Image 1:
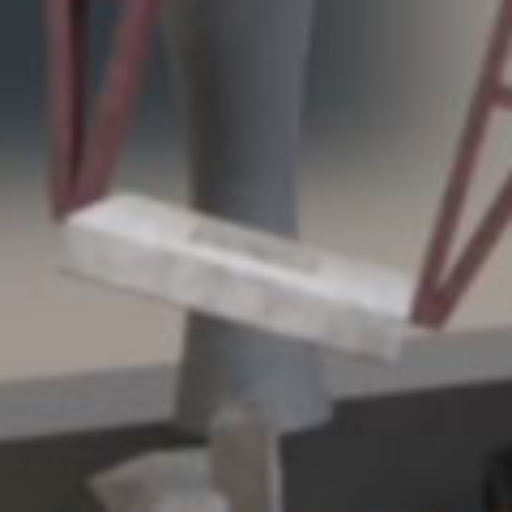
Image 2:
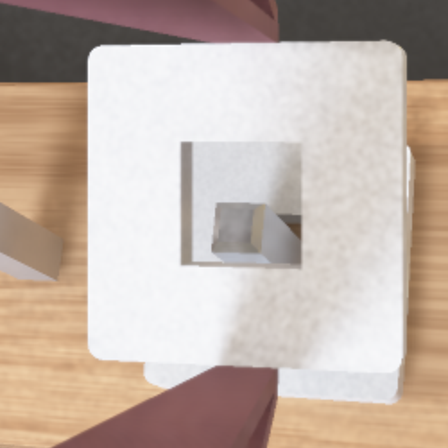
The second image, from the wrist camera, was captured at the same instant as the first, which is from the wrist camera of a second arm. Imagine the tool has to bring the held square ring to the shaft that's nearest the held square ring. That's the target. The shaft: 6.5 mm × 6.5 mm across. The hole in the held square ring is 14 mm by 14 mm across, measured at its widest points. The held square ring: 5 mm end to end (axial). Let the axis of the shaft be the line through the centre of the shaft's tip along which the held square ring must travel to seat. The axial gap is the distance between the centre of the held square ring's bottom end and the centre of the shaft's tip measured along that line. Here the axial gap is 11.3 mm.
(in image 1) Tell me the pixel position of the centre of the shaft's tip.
(242, 406)

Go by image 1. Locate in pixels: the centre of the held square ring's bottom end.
(242, 296)

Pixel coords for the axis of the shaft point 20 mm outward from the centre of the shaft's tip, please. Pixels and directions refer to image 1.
(234, 224)

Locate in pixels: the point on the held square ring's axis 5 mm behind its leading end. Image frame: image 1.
(255, 253)

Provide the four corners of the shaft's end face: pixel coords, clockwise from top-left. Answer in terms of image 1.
(225, 402), (264, 401), (259, 410), (219, 411)

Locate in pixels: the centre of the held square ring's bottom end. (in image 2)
(250, 202)

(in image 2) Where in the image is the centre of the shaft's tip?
(235, 225)

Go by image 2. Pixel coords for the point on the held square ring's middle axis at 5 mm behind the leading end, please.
(240, 204)

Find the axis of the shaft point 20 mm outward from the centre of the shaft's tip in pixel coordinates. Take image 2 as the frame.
(187, 181)

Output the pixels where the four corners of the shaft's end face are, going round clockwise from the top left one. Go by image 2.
(221, 208), (253, 209), (250, 242), (217, 241)

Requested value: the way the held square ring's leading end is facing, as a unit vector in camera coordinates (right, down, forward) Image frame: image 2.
[0.24, 0.00, 0.97]

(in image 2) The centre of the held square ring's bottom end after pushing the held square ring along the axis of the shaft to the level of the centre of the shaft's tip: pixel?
(274, 225)

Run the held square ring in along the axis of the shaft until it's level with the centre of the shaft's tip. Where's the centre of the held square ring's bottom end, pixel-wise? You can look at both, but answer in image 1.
(247, 396)

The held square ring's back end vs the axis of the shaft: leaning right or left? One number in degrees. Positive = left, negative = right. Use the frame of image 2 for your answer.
-0.8

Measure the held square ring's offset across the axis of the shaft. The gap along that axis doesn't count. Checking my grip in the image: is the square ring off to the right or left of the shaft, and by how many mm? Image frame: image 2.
Right, 5.0 mm

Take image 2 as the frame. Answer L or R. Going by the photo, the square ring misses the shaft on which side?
R

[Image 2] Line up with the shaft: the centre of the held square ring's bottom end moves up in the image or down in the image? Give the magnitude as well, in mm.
up, 0.4 mm

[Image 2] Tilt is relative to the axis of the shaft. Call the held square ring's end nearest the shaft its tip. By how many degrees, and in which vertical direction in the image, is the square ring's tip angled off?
18.2° up

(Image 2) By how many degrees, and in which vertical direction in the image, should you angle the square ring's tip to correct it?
18.2° down

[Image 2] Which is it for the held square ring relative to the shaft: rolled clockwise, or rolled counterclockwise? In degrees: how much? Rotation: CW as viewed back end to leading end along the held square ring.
counterclockwise, 0.8°
